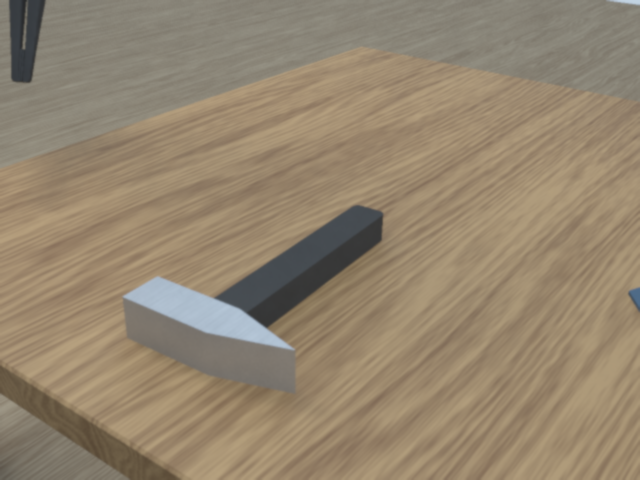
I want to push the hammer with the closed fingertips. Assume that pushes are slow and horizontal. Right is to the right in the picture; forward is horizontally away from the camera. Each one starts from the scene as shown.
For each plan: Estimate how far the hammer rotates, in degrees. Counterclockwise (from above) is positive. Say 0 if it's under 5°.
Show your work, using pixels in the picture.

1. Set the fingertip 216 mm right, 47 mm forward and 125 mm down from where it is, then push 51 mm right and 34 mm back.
Center of mass: [210, 324]
Path: [325, 218] to [390, 238]
Looking along the push, its line passes 178 mm left of the center of mass.
Pushing on the left turns it clockwise.
Answer: -15

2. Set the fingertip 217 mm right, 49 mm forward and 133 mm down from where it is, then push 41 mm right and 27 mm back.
Center of mass: [210, 324]
Path: [327, 226] to [379, 242]
Looking along the push, its line passes 180 mm left of the center of mass.
Pushing on the left turns it clockwise.
Answer: -11

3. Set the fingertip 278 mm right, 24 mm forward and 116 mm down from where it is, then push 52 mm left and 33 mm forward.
Center of mass: [210, 324]
Path: [405, 222] to [338, 204]
Looking along the push, its line passes 192 mm right of the center of mass.
Pushing on the right turns it counterclockwise.
Answer: 14
